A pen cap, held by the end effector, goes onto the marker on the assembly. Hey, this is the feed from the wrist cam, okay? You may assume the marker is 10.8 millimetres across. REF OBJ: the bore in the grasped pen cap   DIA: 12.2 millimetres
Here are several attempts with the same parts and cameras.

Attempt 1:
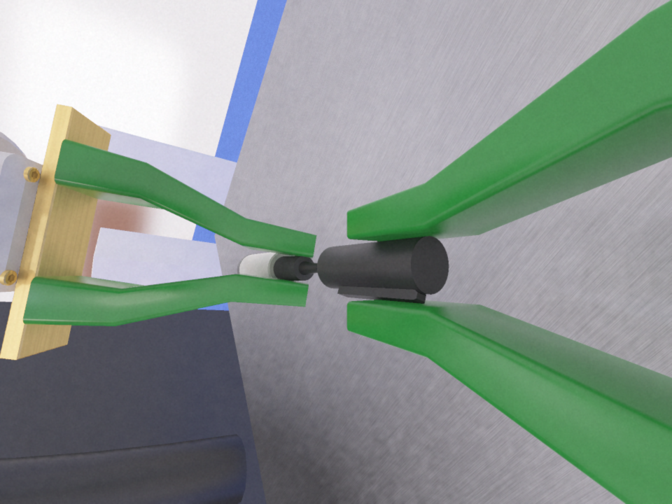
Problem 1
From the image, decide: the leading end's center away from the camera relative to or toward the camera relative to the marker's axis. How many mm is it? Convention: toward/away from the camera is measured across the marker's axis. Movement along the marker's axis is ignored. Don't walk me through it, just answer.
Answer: 0 mm

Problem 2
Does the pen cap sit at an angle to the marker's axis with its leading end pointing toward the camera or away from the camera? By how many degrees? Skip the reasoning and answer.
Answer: 0°
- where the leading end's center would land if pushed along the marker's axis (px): (319, 267)

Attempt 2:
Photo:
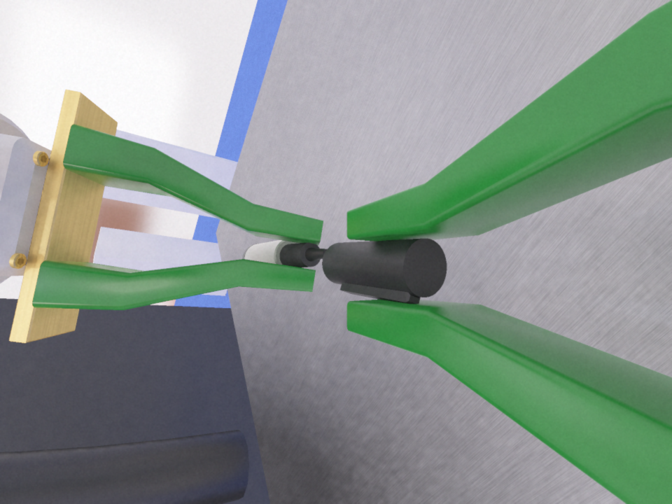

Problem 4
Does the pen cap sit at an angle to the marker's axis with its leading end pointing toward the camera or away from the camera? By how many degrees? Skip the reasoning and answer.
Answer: 6° away
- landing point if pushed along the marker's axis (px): (327, 263)

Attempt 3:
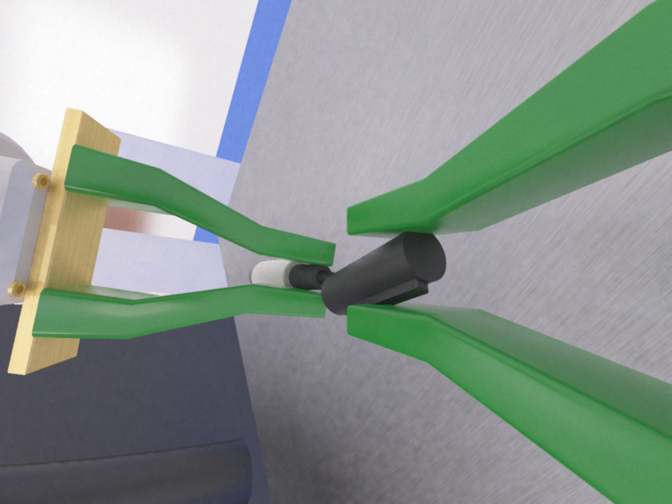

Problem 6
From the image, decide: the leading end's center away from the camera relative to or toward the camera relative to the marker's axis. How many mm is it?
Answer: 1 mm toward

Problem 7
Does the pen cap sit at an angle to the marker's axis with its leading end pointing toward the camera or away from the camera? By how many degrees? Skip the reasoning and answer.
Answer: 4° away
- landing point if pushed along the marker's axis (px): (335, 294)

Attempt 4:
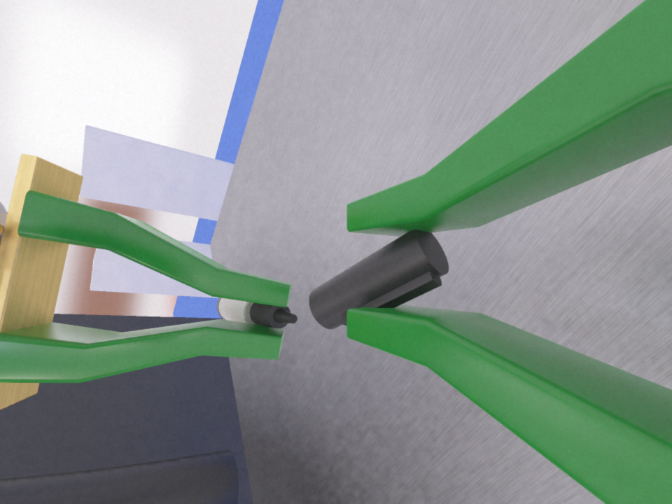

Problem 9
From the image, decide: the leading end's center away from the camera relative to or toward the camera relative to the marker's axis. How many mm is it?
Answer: 2 mm away

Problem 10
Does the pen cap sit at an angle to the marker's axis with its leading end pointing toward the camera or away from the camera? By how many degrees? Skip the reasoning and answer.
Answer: 9° toward
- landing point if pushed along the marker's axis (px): (301, 304)

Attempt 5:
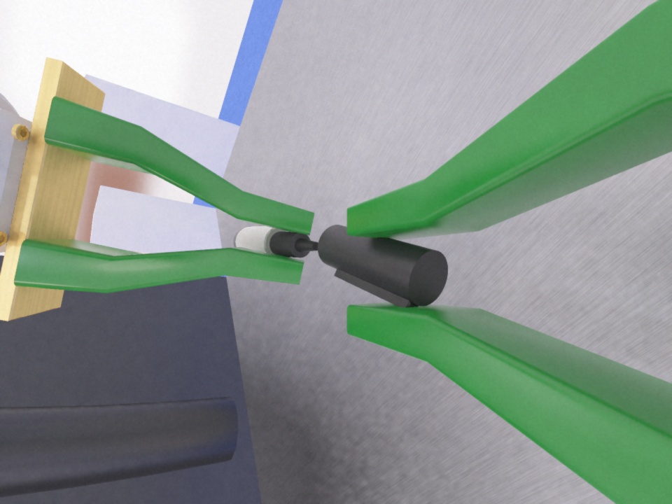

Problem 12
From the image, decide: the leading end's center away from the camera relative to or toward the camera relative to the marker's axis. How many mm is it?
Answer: 2 mm away
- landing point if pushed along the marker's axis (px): (321, 244)

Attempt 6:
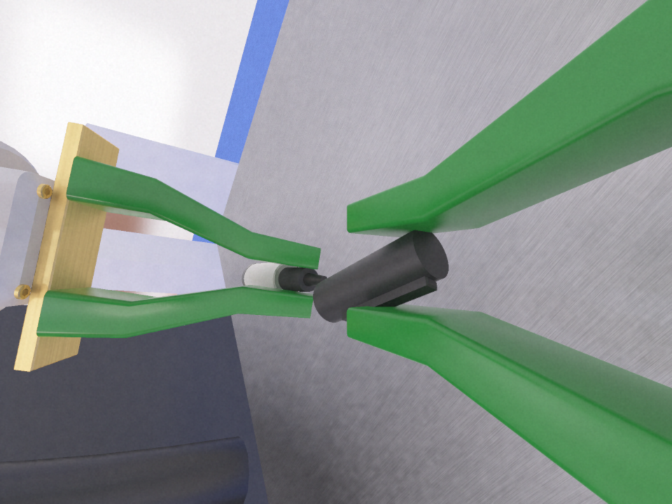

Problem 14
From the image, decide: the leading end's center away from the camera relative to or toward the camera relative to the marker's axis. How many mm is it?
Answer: 6 mm toward

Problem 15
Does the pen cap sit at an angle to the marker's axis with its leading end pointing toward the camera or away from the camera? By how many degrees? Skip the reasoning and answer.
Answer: 6° toward
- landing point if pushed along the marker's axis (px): (310, 299)

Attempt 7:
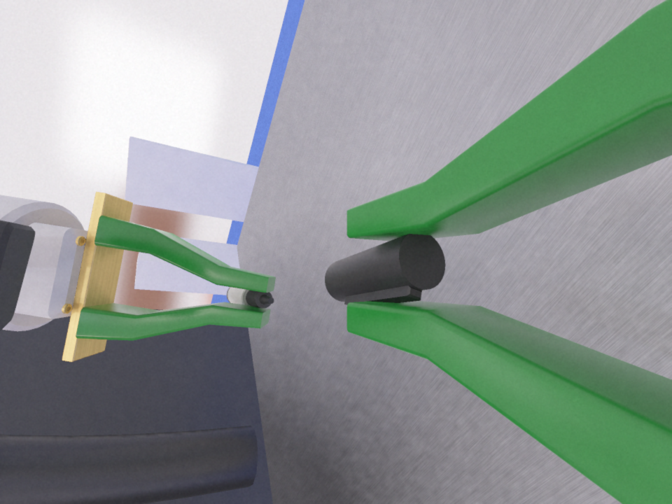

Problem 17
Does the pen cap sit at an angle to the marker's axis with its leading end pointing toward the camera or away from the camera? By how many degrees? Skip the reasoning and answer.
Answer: 4° away
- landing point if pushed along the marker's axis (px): (274, 278)
